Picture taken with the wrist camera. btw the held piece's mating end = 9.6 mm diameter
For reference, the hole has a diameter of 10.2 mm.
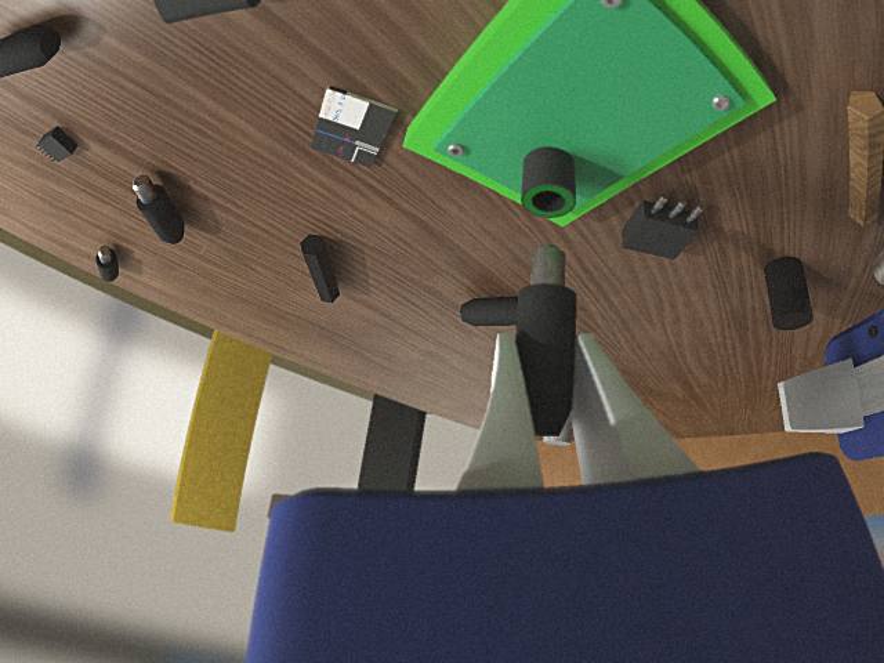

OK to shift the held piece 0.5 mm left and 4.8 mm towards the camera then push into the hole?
No. Swing the held piece's back end 5° towards the camera, pivoting on its tip. Then make that move, and push it straight in.
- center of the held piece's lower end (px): (549,250)
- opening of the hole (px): (548,201)
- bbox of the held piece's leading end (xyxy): [537, 244, 560, 255]
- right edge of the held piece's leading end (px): (560,250)
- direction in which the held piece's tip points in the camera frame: [0.12, -0.95, 0.28]
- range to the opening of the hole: 13.4 cm
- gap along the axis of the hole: 14.0 mm
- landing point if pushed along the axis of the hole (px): (550,211)
